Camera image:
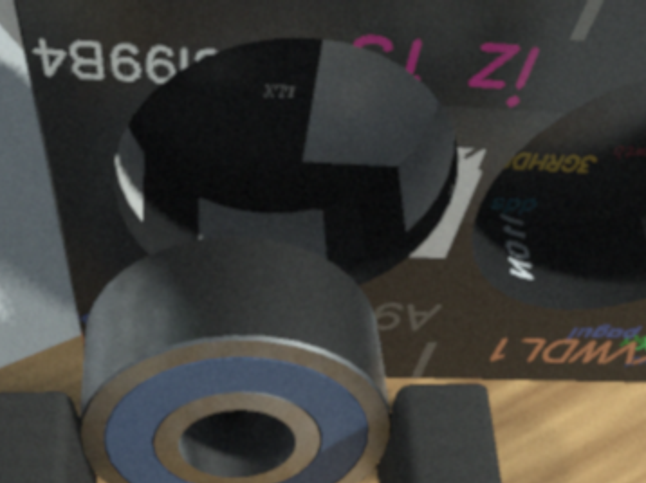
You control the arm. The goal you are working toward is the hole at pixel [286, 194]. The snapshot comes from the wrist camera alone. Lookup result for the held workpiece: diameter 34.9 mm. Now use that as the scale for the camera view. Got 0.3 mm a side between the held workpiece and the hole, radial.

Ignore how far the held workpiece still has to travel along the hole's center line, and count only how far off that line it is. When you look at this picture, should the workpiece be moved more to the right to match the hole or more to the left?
right

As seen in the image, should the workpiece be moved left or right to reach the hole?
Right

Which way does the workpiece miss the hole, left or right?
left

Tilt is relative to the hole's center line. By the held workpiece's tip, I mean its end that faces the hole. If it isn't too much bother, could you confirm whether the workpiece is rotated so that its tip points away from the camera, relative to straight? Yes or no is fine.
Yes

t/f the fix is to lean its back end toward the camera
false

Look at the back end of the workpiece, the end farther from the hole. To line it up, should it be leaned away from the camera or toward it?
Away

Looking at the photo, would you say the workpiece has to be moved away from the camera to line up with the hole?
No

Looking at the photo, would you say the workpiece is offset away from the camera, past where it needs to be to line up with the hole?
Yes
